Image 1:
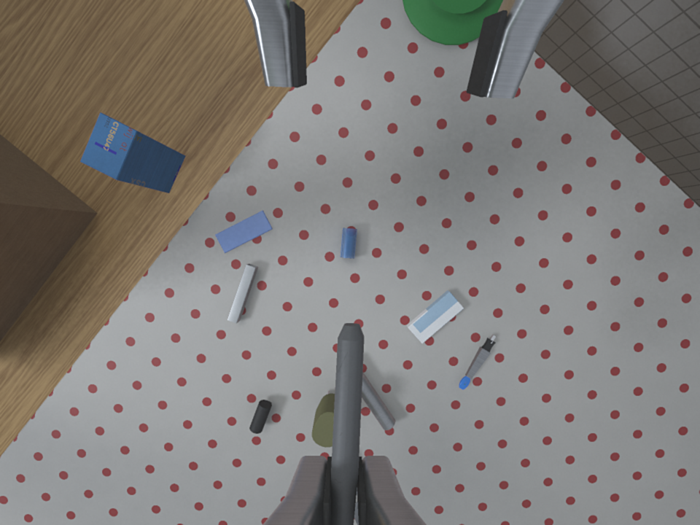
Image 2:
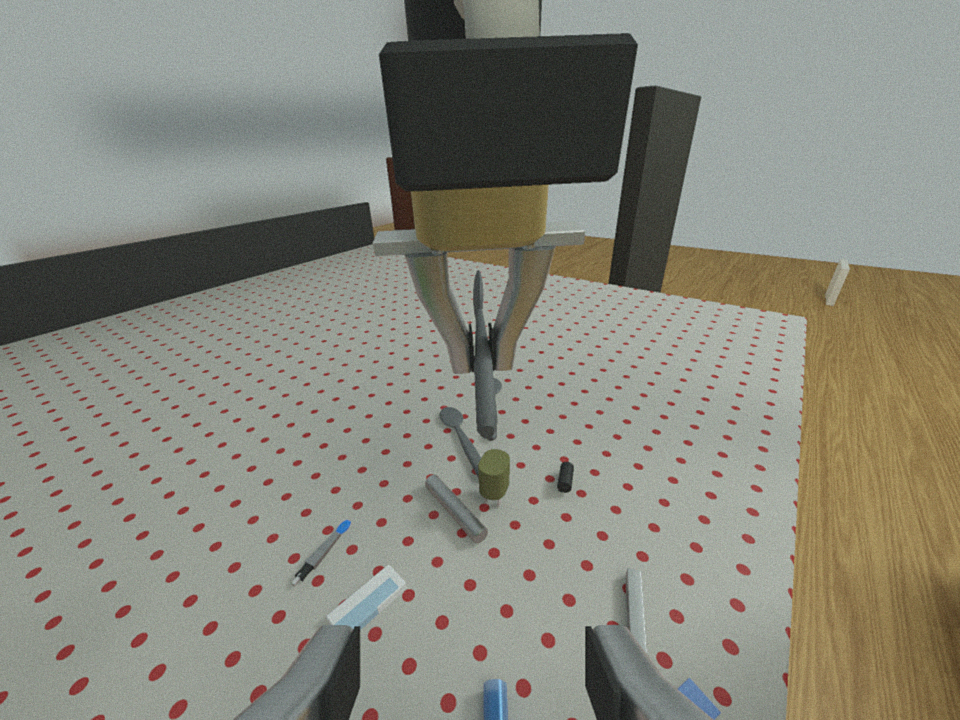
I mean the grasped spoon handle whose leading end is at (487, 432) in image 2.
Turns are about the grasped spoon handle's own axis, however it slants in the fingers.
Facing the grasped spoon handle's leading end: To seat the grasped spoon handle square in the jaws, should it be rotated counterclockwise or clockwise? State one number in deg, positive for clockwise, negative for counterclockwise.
-5

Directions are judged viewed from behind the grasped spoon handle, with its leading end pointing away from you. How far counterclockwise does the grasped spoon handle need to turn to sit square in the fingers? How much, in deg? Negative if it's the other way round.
-5
